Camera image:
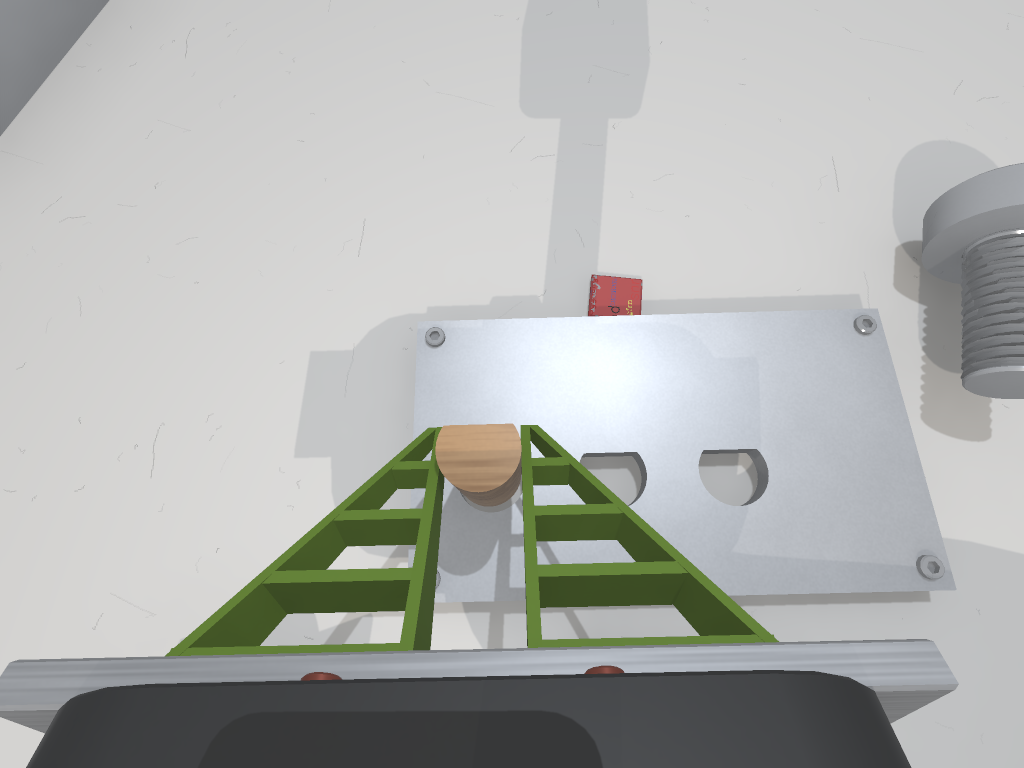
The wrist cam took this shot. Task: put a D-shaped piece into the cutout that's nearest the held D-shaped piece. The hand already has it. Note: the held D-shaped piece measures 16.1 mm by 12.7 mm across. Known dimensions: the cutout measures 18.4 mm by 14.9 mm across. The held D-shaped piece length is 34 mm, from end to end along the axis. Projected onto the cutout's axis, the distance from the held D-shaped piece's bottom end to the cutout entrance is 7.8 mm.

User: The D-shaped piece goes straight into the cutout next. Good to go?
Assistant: Yes. It's lined up and straight, so slide it straight in.
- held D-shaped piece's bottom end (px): [489, 473]
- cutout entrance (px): [491, 477]
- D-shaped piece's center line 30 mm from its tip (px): [480, 452]
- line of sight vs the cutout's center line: 8 deg
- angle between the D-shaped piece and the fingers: 61 deg
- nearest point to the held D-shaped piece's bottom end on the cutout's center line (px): [489, 472]
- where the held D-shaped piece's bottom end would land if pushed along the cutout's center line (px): [491, 477]
